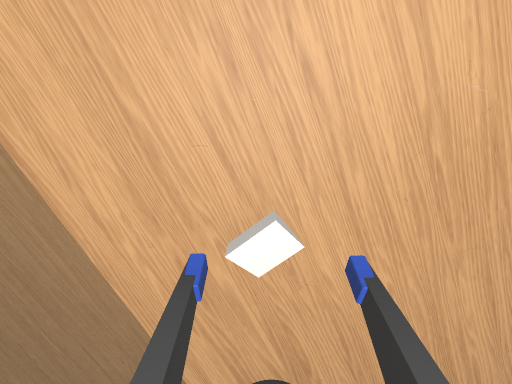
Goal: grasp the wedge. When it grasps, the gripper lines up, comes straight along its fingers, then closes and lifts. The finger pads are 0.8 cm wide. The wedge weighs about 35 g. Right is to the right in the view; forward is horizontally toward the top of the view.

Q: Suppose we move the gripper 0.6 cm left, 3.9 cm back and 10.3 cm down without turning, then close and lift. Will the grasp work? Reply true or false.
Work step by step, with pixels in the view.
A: Open fingertips: [226, 229] and [295, 230]
Their height above the table: 1.6 cm
Way in: clear.
The fingers overlap it by 0.7 cm from their tips.
They meet a corner or a slope.
That's too steep for friction to hold.
Answer: false

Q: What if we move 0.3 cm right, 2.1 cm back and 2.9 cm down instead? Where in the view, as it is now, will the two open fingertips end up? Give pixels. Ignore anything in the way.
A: [224, 261] and [330, 262]

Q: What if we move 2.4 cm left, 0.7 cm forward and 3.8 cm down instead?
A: [179, 213] and [284, 214]
